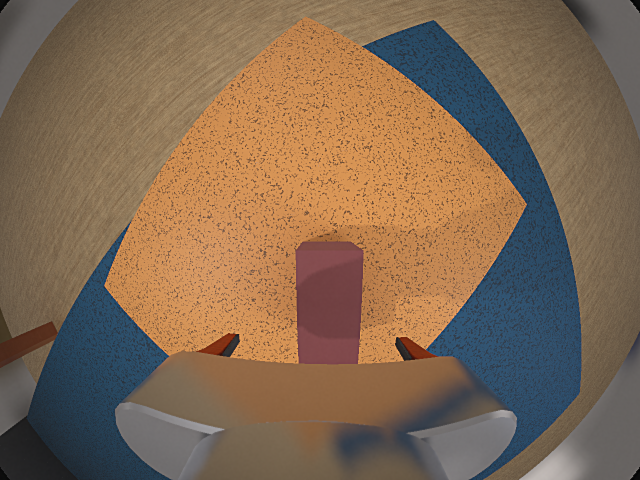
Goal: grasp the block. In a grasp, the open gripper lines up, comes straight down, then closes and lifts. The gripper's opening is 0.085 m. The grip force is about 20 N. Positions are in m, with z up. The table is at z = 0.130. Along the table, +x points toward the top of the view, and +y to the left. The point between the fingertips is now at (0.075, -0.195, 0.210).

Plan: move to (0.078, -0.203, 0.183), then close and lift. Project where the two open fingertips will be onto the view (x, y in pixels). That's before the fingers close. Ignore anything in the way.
(264, 314) and (395, 315)

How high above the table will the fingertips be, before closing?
0.053 m

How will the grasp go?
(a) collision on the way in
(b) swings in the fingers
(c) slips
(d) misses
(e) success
e
